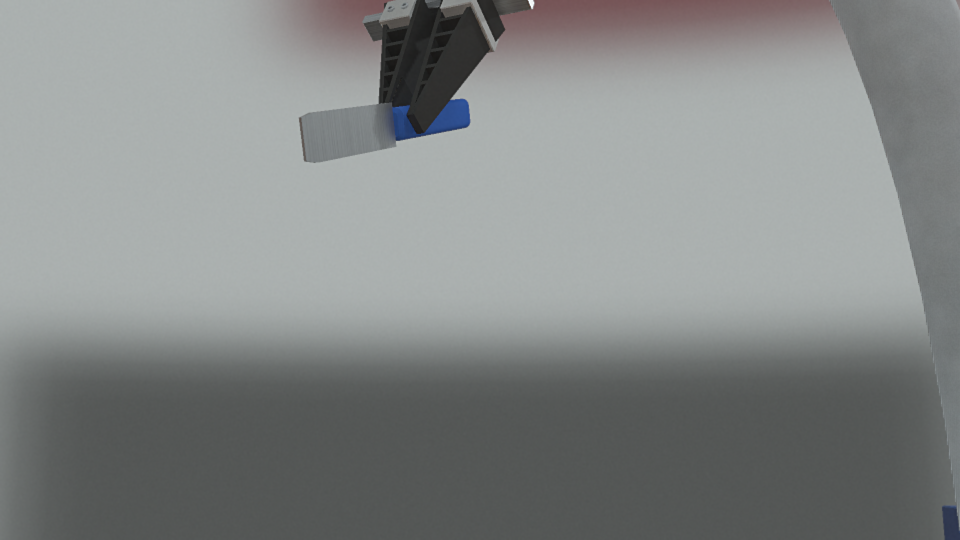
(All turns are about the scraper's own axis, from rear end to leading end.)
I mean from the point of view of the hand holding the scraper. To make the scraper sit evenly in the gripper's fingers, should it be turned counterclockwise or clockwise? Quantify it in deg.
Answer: clockwise, 4 degrees
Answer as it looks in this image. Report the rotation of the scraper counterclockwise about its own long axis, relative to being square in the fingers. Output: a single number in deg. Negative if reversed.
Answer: -4
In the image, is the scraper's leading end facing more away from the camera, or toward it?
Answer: toward
